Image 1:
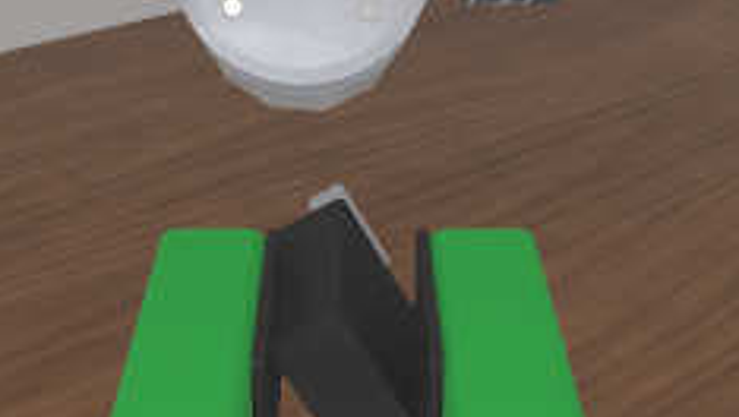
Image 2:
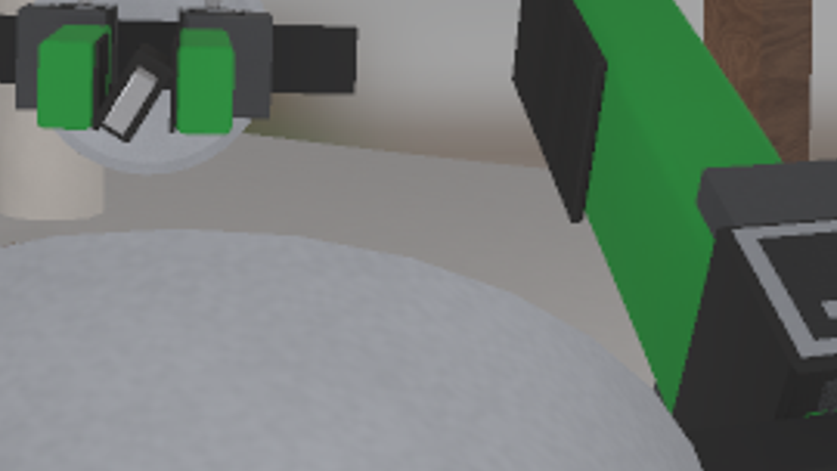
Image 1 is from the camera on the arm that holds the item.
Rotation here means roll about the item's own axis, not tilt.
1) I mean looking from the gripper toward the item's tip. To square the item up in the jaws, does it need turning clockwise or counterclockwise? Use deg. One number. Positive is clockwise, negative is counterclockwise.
+30
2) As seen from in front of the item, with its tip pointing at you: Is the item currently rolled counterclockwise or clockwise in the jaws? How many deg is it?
clockwise, 30 deg
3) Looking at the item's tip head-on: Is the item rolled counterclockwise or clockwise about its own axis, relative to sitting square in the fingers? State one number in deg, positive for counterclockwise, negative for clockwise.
-30
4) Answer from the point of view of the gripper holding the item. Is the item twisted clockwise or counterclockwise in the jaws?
counterclockwise
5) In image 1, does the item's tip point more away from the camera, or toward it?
away
